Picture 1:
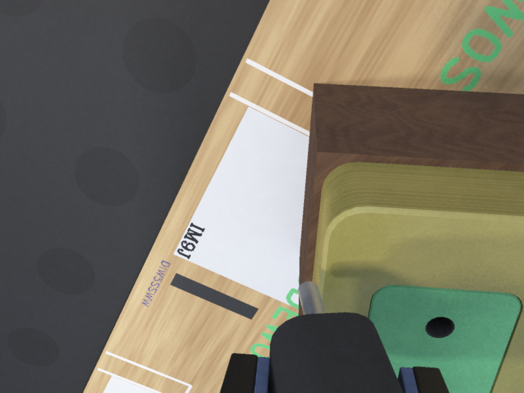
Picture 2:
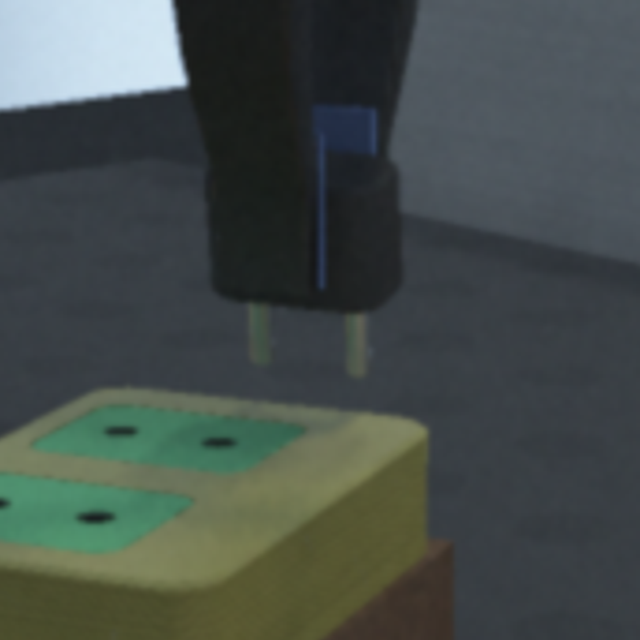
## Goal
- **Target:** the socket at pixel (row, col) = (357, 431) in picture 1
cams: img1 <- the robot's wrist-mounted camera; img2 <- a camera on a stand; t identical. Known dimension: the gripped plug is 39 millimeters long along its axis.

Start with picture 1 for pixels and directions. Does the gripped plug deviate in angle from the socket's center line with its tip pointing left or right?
Left

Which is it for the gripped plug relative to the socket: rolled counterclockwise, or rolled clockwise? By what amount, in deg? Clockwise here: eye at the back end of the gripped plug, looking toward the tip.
1° counterclockwise

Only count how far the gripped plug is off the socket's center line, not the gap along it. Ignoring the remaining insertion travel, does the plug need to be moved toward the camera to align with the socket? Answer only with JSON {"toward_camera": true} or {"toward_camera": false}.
{"toward_camera": false}

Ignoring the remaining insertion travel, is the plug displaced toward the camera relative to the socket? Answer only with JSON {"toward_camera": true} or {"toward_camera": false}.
{"toward_camera": true}

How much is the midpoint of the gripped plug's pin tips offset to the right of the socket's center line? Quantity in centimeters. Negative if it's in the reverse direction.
-2.7

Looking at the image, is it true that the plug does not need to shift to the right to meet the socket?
No
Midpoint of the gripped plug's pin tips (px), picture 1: (304, 322)
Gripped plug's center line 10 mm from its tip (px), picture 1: (313, 356)
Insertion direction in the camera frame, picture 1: [0.08, -0.48, 0.87]
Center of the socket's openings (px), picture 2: (169, 437)
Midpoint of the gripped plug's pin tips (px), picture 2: (311, 367)
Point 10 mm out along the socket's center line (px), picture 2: (168, 381)
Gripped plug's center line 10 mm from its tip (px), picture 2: (308, 317)
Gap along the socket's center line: 0.6 cm
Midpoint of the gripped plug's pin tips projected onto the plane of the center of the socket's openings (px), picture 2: (311, 401)
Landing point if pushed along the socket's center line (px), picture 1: (304, 303)

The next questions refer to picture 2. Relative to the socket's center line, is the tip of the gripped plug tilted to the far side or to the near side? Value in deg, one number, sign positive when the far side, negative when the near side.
10

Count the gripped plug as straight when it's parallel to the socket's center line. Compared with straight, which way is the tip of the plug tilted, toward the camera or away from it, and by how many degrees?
Away from the camera, 10°
